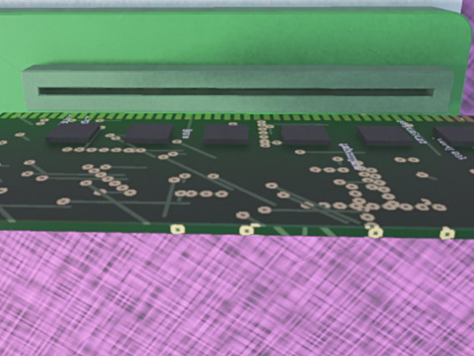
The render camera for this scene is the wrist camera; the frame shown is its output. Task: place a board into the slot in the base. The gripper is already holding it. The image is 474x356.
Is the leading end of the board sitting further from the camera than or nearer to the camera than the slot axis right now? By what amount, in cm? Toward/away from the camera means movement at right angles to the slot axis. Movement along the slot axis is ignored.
0.00 cm
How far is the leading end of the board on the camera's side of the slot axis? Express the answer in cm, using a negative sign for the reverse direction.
0.00
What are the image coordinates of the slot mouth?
(233, 92)
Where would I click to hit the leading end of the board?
(233, 117)
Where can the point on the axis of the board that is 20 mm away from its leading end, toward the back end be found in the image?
(232, 154)
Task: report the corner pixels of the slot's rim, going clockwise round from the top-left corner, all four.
(47, 87), (425, 89), (424, 96), (48, 95)
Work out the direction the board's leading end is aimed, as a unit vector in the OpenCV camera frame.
[0.05, -0.31, 0.95]
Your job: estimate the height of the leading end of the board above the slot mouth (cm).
2.00
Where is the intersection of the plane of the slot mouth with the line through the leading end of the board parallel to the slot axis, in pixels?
(233, 92)
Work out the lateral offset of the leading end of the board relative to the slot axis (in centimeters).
0.01
